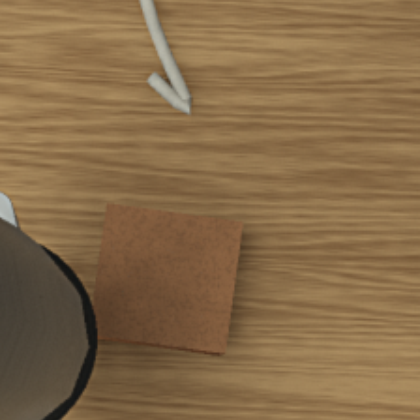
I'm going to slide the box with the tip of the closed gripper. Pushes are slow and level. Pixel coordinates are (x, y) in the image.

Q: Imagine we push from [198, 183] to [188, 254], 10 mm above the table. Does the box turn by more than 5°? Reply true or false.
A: true
